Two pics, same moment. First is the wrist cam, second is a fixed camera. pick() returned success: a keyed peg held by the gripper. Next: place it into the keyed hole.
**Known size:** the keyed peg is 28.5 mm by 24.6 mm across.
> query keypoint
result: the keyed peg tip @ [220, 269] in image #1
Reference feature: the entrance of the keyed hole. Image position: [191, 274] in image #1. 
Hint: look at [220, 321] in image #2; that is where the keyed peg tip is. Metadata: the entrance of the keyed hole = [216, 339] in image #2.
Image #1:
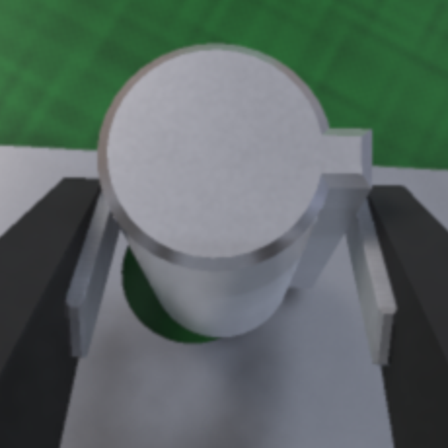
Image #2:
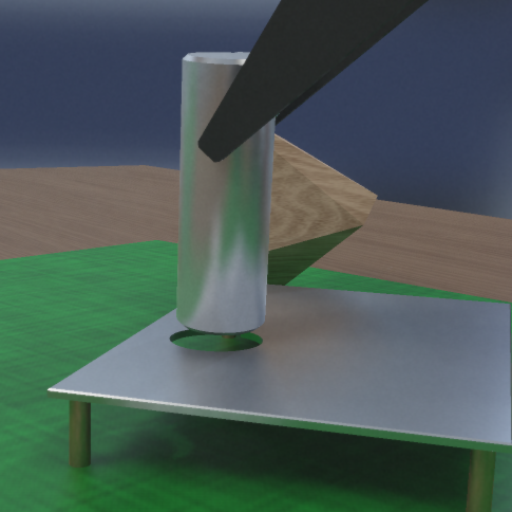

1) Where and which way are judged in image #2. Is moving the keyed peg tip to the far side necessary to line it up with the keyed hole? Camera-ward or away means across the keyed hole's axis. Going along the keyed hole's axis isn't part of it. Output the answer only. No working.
No

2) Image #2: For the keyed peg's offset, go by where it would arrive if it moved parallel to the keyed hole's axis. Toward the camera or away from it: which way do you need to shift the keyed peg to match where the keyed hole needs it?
Toward

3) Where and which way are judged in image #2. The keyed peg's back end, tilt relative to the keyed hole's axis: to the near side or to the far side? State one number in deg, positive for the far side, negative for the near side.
-6

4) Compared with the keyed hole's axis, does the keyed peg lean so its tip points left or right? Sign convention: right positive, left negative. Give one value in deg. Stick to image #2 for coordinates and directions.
-1
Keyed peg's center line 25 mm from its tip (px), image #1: [219, 241]
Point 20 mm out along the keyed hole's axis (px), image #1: [200, 249]
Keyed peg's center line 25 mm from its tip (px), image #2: [223, 234]
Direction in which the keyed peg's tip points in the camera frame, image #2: [-0.03, 0.96, 0.29]
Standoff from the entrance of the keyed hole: 0.004 m
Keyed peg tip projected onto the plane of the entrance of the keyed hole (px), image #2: [220, 334]
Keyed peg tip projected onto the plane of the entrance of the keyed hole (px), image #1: [218, 273]

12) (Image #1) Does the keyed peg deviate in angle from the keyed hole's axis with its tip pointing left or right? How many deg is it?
6° right

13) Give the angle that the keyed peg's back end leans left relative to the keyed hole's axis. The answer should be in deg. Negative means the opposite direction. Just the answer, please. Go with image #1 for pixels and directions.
6

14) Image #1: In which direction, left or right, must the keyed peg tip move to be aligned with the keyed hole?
Left

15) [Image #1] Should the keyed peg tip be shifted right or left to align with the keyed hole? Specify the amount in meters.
0.005 m left
